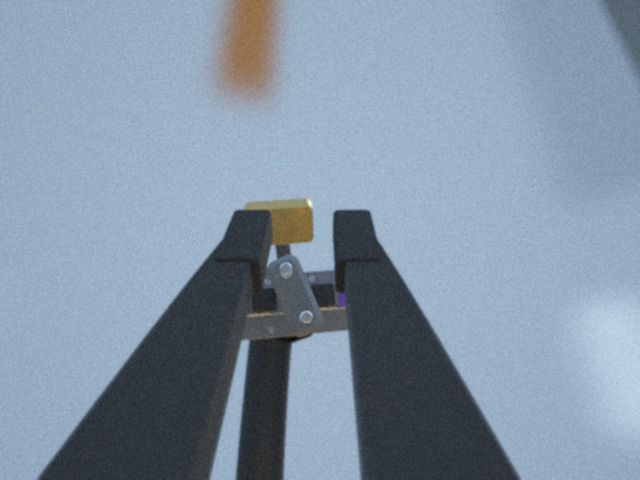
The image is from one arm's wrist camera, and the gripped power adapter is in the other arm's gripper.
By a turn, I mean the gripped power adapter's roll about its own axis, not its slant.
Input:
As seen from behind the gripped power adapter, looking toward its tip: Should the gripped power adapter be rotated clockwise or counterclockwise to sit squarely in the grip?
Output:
counterclockwise

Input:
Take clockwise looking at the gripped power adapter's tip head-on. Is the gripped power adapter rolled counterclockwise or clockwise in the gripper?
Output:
counterclockwise

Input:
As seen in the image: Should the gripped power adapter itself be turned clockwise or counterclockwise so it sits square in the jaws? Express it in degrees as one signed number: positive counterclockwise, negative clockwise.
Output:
-19
